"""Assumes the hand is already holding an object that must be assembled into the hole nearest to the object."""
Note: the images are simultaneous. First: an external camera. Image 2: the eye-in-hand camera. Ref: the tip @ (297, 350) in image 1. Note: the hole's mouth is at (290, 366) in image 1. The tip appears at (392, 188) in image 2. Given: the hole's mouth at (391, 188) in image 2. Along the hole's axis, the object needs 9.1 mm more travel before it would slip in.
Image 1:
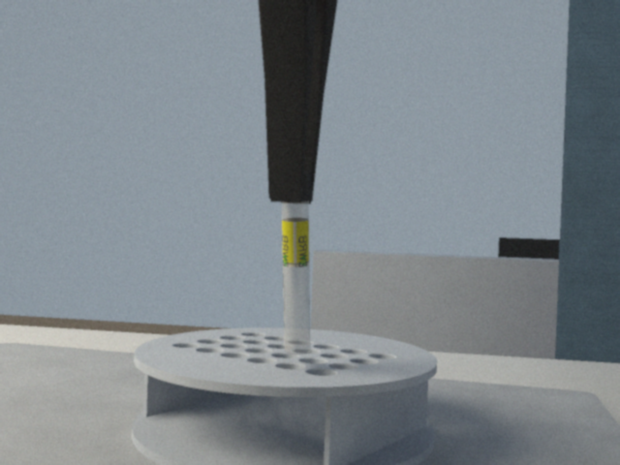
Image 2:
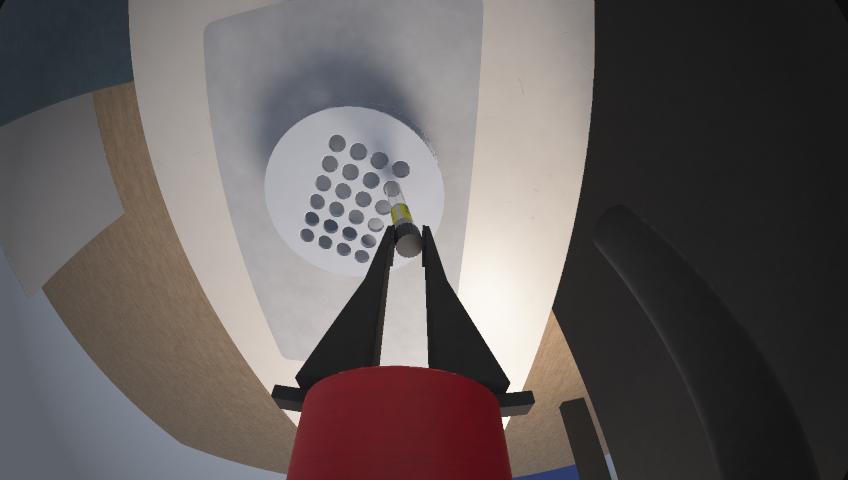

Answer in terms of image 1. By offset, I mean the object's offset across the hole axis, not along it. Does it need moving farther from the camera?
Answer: Yes.
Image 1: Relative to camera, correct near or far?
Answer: Far
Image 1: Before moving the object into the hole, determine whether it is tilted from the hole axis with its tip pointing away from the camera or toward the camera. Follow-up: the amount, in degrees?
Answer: away, 9.7°
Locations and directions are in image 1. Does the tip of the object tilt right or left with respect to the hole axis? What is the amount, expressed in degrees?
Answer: right, 2.8°
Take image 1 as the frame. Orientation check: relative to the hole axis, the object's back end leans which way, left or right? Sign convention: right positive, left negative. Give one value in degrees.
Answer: -2.8
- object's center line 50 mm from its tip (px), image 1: (296, 261)
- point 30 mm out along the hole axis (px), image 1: (292, 311)
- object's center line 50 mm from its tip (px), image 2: (399, 212)
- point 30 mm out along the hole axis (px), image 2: (388, 201)
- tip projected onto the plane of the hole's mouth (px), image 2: (393, 184)
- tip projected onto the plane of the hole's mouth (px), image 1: (296, 367)
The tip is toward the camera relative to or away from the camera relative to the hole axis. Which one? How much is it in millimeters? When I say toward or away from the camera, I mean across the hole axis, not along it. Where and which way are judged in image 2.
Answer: toward, 4.4 mm
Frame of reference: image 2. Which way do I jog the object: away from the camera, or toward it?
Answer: away
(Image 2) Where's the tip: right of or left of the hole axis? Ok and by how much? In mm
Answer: right, 1.1 mm
